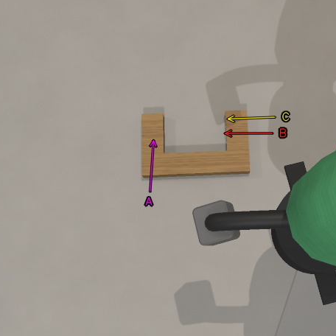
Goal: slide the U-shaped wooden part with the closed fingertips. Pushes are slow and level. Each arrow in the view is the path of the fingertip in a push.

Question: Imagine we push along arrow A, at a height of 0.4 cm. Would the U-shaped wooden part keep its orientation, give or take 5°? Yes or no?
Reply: No

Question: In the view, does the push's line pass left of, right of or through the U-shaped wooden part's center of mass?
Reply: Left of it

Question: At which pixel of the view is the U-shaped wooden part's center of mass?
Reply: (195, 150)

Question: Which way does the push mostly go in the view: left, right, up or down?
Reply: up

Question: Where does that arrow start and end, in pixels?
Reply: From (150, 191) to (153, 140)
